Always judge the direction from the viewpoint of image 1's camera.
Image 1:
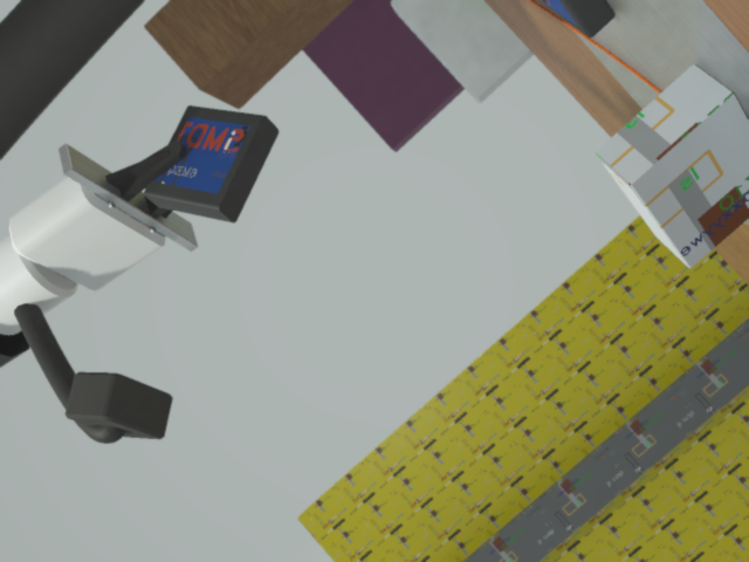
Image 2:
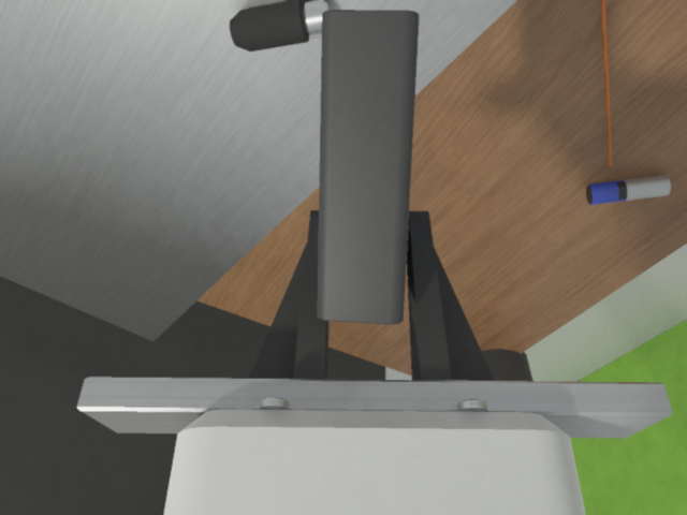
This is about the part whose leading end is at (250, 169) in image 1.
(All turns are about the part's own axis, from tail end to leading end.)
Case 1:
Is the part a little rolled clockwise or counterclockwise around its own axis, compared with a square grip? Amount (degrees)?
clockwise, 5°
